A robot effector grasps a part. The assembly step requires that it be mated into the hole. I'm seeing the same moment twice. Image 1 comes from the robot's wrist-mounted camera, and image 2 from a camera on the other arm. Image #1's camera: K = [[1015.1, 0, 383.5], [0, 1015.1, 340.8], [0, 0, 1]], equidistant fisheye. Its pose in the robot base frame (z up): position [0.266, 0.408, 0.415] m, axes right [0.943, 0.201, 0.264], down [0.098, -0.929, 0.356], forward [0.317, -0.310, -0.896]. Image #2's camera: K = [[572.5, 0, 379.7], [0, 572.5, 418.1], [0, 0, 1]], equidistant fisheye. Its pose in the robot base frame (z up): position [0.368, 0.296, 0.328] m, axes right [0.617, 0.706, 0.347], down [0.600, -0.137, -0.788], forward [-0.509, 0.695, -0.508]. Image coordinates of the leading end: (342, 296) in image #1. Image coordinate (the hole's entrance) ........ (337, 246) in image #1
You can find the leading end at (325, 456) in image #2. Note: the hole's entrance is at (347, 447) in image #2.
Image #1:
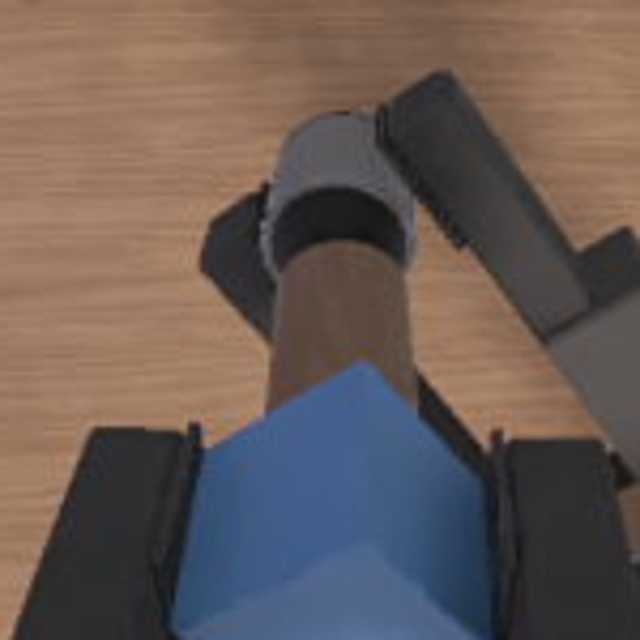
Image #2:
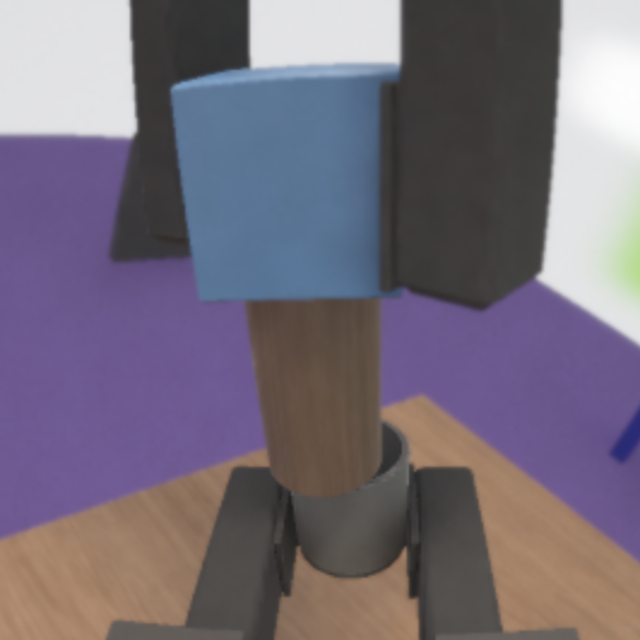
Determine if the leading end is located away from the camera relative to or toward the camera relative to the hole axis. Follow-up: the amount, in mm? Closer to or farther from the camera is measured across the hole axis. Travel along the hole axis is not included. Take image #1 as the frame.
8 mm away

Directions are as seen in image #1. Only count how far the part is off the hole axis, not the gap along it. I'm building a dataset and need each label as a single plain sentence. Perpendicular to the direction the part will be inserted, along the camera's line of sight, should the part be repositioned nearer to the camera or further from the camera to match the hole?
It should be repositioned nearer to the camera.

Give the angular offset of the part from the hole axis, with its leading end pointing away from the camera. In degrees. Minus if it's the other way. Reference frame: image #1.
-2

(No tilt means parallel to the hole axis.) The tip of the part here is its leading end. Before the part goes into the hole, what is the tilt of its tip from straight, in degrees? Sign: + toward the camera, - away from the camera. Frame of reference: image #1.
+2°

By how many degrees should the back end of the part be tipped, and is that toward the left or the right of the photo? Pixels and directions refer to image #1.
2°, toward the left.

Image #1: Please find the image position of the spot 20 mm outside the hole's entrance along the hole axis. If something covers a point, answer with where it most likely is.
(332, 316)

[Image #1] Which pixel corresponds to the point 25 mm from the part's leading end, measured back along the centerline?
(341, 398)

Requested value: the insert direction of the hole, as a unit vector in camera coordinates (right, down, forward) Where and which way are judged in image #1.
[0.00, -0.58, 0.82]

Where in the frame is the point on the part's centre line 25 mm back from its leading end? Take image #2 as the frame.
(315, 341)

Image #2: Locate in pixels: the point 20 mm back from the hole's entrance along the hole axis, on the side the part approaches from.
(344, 359)

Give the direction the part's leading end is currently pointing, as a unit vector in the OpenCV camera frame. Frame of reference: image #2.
[0.00, 0.79, 0.61]

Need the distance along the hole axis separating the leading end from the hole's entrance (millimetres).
3

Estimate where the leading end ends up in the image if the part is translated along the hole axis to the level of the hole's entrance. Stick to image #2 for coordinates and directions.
(325, 468)

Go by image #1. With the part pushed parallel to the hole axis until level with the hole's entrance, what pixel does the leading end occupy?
(342, 287)
